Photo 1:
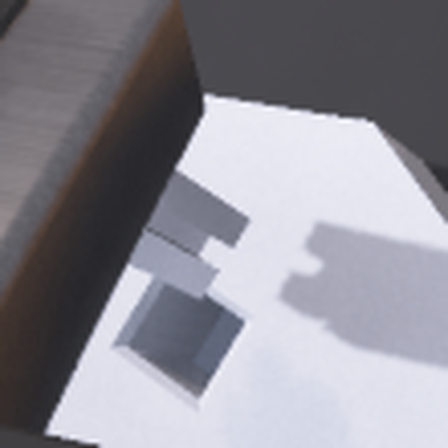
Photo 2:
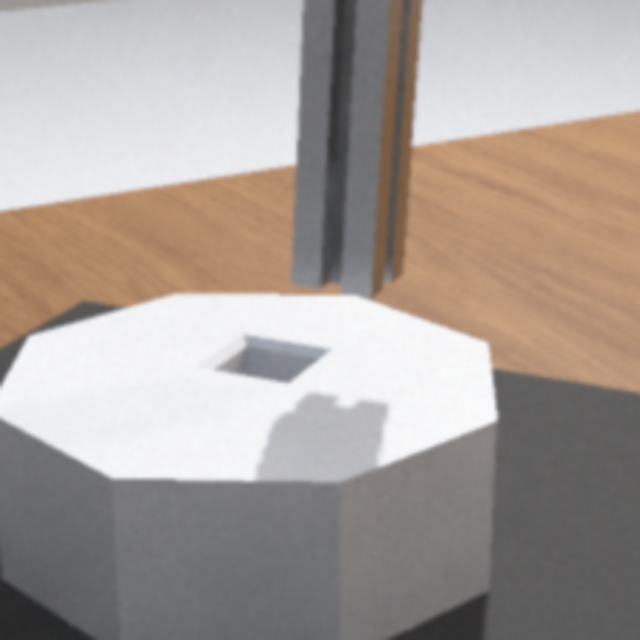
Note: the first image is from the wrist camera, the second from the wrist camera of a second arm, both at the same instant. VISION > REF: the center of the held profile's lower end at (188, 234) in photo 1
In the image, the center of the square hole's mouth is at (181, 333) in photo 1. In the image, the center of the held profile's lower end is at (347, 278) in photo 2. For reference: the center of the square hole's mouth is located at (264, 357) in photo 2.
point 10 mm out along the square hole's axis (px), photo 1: (143, 322)
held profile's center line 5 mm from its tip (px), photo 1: (170, 223)
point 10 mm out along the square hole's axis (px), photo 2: (263, 280)
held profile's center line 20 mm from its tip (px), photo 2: (357, 110)
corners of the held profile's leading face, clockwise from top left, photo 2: (290, 283), (325, 258), (403, 273), (370, 299)
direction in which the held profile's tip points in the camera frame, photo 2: [-0.04, 0.91, 0.41]
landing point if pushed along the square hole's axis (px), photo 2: (347, 371)
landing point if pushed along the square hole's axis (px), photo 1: (230, 251)
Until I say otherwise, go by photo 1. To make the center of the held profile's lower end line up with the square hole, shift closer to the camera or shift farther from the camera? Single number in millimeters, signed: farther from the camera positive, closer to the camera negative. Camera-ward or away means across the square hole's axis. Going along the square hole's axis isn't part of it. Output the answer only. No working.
3
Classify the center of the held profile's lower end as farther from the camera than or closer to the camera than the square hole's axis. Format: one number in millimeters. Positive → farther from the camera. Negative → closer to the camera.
-3
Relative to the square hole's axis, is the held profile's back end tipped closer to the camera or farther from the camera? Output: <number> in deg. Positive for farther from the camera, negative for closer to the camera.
-1
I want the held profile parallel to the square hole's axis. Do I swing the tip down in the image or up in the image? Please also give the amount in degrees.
3° up
